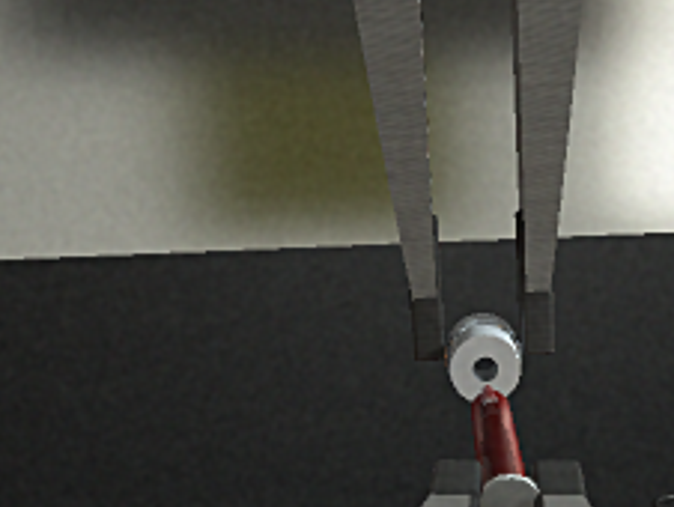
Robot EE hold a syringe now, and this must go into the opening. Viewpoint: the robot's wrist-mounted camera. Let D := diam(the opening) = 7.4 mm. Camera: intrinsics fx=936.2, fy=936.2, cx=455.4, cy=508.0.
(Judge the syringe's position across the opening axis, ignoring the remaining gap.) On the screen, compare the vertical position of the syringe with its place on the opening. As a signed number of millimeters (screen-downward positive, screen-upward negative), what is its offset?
+1.4 mm
